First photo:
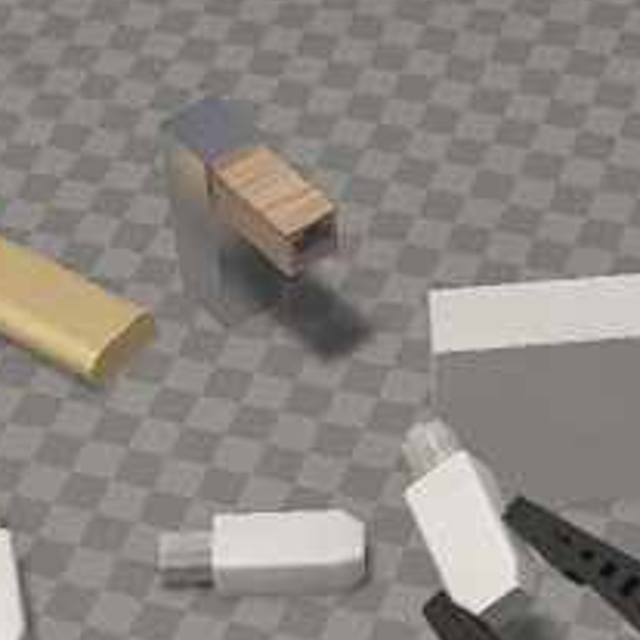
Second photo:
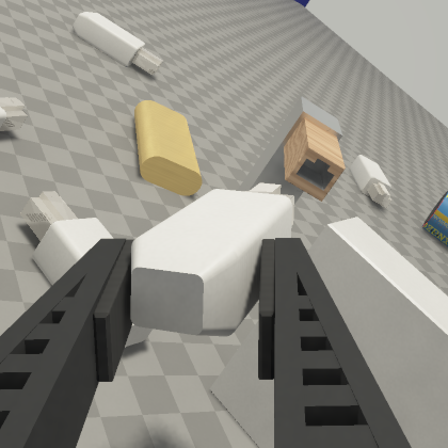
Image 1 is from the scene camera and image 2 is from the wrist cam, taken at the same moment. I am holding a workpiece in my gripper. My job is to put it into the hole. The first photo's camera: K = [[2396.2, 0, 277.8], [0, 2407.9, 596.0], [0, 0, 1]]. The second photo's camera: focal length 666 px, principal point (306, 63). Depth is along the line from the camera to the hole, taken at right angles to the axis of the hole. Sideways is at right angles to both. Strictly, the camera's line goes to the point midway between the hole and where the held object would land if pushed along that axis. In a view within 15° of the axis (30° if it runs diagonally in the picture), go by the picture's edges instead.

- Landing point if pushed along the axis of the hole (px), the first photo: (223, 252)
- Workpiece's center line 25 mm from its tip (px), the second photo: (233, 240)
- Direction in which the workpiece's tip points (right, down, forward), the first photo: [-0.30, -0.74, 0.60]
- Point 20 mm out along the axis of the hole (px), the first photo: (359, 282)
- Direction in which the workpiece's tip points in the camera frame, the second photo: [0.23, -0.05, 0.97]
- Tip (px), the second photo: (270, 207)
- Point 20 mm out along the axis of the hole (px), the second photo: (318, 197)

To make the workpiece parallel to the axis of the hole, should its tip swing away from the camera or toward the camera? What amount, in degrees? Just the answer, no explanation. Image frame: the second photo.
Toward, 11°

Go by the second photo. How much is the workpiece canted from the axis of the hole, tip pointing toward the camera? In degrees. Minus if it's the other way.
-11
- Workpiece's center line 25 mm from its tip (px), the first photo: (461, 512)

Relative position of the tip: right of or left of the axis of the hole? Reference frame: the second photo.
Left
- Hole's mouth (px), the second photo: (315, 174)
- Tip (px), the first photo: (425, 437)

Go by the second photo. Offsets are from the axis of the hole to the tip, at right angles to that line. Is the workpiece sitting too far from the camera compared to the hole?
No

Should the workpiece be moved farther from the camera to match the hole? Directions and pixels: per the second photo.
Yes

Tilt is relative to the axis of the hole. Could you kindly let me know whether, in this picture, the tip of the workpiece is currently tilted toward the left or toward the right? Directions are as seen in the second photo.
The tip is tilted toward the right.

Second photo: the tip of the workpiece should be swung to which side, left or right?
left
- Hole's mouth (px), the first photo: (313, 242)
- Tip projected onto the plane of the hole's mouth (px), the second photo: (271, 103)

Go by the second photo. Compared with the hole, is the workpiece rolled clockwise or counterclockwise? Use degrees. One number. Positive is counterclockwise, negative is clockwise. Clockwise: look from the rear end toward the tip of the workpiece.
32

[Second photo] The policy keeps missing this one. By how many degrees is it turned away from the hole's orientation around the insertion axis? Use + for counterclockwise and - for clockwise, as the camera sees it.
32°
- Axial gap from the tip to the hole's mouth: 83.8 mm
